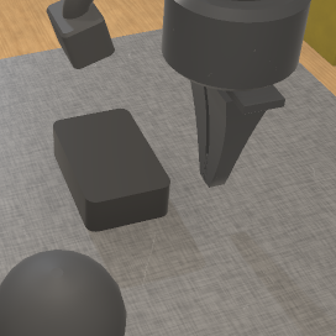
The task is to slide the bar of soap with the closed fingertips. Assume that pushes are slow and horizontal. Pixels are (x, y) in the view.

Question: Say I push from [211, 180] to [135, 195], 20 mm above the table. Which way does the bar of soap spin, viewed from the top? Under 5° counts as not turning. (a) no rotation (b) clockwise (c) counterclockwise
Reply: b
